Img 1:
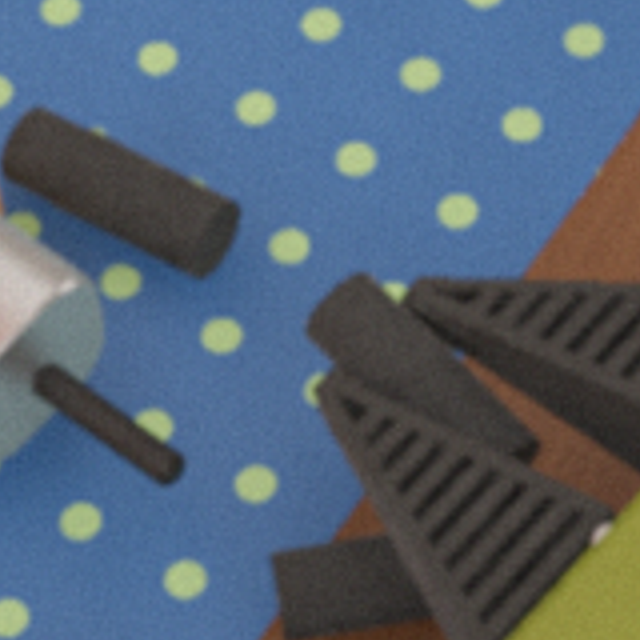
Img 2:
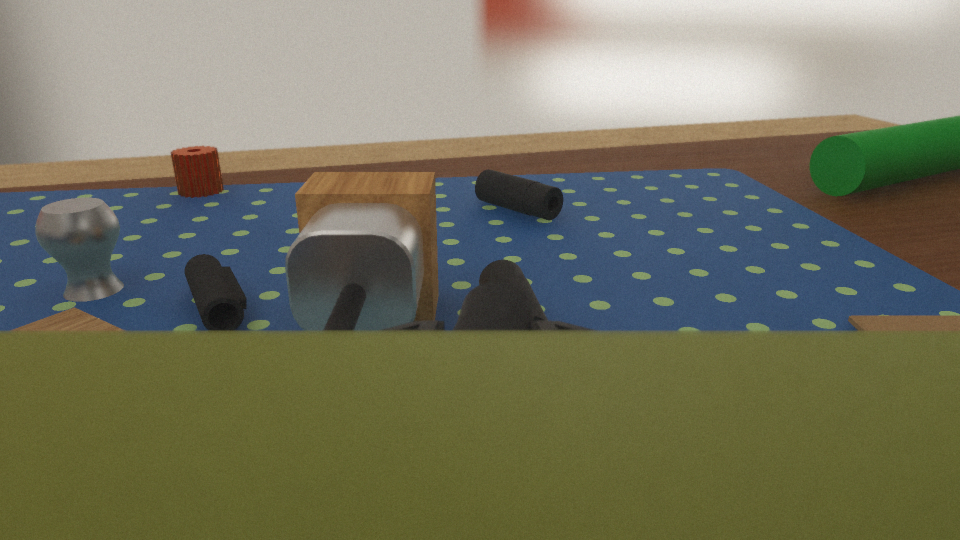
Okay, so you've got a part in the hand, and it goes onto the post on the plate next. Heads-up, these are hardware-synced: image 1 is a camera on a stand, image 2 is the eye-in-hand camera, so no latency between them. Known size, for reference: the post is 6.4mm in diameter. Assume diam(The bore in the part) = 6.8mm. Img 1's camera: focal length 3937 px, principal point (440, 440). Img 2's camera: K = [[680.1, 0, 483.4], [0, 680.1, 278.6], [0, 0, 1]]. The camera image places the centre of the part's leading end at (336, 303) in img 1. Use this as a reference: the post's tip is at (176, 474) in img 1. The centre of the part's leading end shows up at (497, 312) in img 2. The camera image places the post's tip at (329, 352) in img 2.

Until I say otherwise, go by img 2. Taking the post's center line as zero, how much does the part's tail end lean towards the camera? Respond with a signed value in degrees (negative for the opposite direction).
-8
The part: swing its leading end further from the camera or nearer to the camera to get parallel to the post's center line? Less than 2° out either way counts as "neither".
Further
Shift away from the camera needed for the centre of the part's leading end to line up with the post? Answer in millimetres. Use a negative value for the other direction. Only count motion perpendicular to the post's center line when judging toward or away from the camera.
+19.6
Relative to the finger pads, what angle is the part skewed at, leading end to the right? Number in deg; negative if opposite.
+8
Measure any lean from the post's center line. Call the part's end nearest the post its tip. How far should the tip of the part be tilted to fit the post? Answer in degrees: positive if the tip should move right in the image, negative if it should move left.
-6°
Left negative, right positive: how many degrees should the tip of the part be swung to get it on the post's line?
-6°
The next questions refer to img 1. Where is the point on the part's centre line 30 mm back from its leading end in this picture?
(461, 427)
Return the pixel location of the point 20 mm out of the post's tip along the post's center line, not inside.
(268, 541)
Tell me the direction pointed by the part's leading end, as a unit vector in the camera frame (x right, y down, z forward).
[-0.68, -0.67, 0.29]
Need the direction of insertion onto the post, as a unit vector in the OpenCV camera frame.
[-0.77, -0.54, 0.34]
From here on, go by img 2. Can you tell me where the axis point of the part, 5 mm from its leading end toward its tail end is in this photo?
(494, 326)
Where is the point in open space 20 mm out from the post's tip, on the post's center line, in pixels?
(307, 405)
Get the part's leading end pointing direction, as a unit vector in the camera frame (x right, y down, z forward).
[0.13, -0.49, 0.86]
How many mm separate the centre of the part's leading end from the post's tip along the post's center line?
4.7 mm
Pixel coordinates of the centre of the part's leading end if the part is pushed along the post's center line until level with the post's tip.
(497, 302)
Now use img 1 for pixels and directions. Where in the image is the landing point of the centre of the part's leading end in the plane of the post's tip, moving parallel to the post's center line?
(314, 288)
